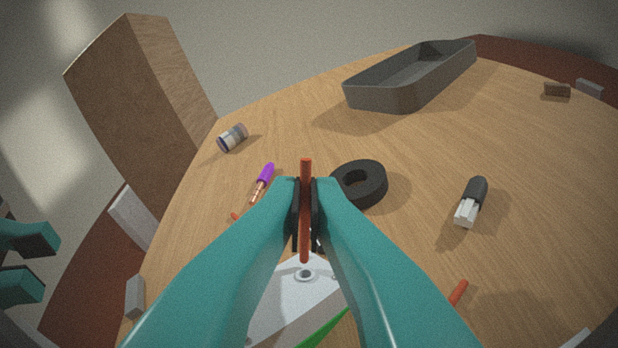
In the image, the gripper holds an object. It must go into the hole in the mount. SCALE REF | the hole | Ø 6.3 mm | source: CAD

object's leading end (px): (303, 262)
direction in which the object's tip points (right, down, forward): [-0.02, 0.95, 0.31]
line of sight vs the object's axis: 51°
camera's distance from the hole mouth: 12.5 cm
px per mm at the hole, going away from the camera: 1.3
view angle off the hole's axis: 48°
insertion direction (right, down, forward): [0.10, 0.94, 0.33]
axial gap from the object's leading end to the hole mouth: 2.1 mm
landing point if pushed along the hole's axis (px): (304, 265)
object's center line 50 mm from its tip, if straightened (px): (290, 170)

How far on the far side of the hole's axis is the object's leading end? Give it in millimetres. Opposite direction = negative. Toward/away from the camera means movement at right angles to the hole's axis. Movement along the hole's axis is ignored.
6.1

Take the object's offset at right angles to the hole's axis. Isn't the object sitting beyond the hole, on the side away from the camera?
Yes

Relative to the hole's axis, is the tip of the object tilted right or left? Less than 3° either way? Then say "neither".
left

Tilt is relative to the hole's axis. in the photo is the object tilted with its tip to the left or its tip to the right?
left
